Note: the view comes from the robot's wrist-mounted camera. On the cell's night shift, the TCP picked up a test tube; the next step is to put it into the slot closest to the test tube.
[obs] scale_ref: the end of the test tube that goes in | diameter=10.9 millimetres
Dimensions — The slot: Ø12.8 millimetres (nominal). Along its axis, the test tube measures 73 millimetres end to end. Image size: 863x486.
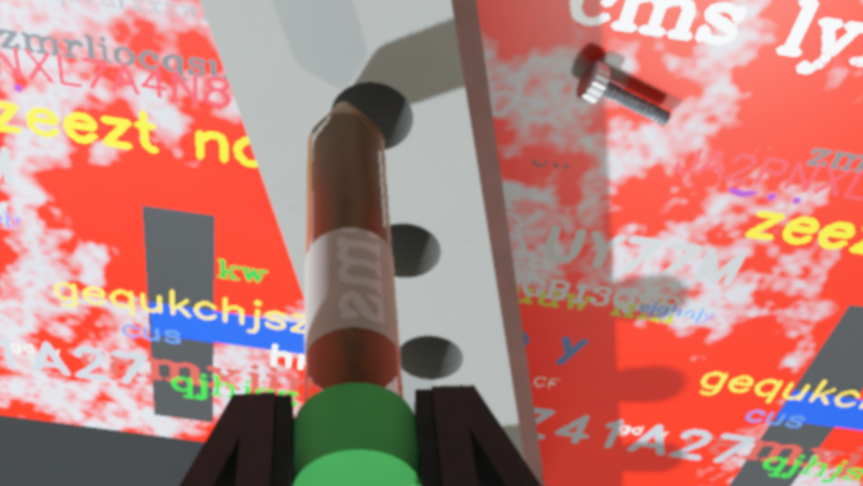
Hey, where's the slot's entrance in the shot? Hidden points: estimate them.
(371, 117)
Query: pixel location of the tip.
(344, 109)
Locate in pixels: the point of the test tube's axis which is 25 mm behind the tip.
(347, 210)
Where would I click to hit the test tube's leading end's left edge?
(335, 108)
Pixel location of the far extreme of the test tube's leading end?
(343, 117)
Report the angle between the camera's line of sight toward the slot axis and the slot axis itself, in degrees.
37
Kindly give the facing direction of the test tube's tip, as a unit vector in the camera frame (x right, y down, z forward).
[-0.03, -0.72, 0.69]
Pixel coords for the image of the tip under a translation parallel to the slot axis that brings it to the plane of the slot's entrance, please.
(347, 92)
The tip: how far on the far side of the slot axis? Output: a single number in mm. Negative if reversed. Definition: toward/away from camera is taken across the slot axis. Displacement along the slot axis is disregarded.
-4
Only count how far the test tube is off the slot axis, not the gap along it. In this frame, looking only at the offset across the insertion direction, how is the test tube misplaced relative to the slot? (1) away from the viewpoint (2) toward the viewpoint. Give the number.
2
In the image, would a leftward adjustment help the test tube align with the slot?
No
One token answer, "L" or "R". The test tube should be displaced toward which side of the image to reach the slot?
R
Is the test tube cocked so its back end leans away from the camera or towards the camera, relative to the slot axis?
towards
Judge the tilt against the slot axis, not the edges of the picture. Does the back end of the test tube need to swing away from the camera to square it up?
Yes
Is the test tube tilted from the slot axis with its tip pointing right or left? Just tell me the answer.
left
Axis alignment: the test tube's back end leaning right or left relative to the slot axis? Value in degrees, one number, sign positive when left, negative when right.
-6
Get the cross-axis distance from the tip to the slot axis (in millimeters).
6
